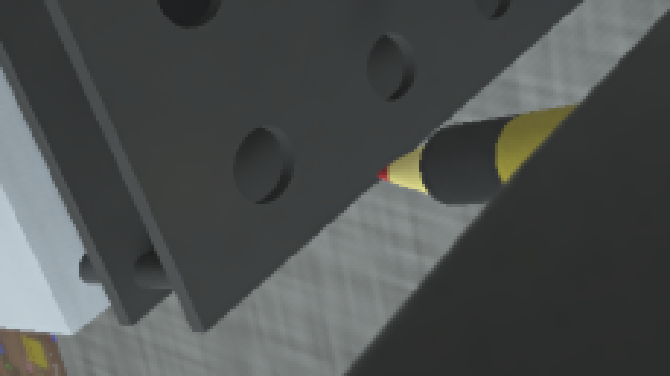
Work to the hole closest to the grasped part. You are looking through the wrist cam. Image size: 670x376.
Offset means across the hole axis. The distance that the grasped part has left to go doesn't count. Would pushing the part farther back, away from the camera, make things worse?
Yes

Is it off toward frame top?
No

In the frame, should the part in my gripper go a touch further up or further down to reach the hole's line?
up

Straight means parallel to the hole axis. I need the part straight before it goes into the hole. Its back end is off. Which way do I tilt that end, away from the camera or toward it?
Away from the camera.

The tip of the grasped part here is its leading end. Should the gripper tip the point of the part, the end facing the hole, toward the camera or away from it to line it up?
Toward the camera

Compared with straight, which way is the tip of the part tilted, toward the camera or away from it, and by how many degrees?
Away from the camera, 17.0°

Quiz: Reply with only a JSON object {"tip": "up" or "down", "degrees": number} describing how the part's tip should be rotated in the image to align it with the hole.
{"tip": "up", "degrees": 3.2}

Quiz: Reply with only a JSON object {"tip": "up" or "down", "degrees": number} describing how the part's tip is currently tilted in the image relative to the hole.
{"tip": "down", "degrees": 3.2}

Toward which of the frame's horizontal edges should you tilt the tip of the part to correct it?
Toward the top edge
